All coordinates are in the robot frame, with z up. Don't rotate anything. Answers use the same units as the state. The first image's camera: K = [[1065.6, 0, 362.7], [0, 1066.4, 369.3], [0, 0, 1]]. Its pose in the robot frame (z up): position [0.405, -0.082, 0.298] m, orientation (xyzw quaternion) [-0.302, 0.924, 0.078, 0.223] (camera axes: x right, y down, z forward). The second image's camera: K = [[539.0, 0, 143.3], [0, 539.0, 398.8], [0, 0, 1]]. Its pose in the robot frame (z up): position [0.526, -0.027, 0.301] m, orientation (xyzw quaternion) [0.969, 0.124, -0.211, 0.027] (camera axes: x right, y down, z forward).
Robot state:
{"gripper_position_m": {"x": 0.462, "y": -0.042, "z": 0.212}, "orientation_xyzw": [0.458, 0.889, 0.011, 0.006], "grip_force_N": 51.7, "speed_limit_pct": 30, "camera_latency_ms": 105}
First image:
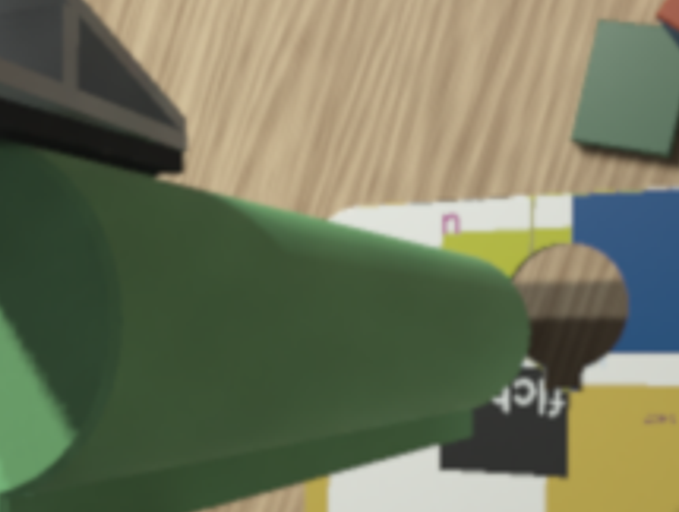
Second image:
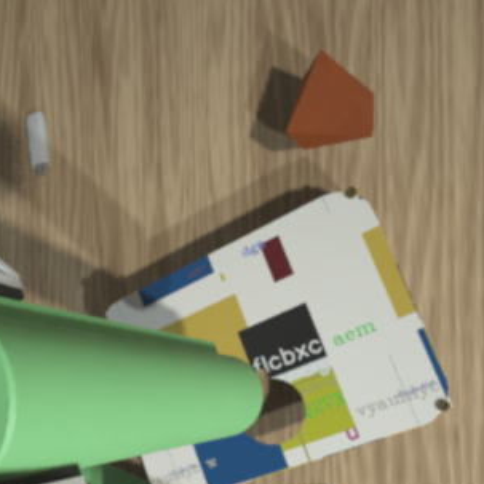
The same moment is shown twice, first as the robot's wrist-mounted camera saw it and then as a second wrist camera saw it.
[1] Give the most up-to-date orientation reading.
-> [0.458, 0.889, 0.011, 0.006]
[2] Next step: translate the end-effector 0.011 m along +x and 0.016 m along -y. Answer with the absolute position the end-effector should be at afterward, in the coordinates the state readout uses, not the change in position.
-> {"x": 0.473, "y": -0.058, "z": 0.212}
